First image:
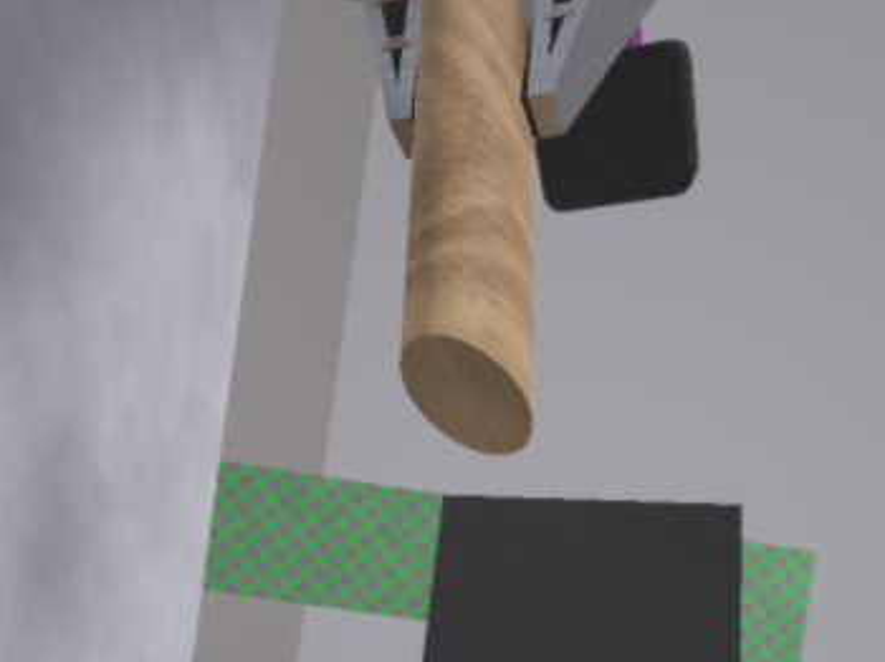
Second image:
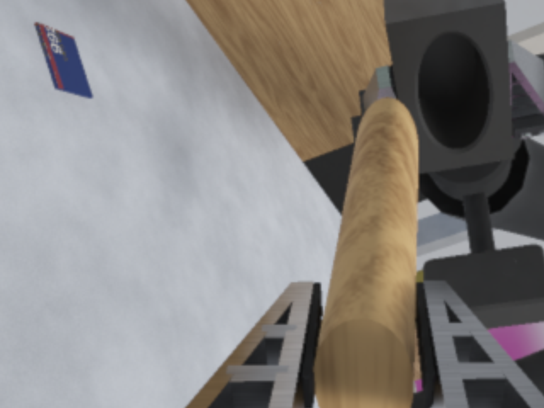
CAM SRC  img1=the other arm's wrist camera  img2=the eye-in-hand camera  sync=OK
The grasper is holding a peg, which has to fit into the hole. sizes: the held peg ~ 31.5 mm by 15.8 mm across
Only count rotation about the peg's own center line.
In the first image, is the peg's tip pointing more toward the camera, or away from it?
toward
